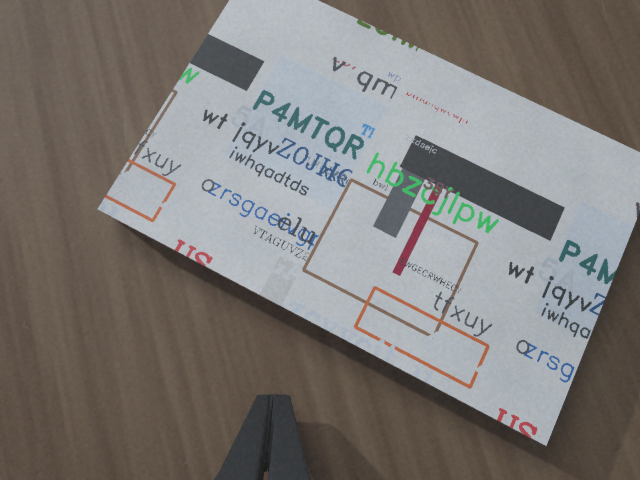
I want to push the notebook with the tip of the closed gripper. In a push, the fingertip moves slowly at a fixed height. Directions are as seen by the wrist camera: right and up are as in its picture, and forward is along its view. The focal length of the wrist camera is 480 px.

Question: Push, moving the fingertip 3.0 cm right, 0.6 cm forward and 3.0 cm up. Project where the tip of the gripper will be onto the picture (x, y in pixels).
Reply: [380, 287]

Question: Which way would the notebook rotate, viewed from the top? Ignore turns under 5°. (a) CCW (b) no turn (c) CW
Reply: a
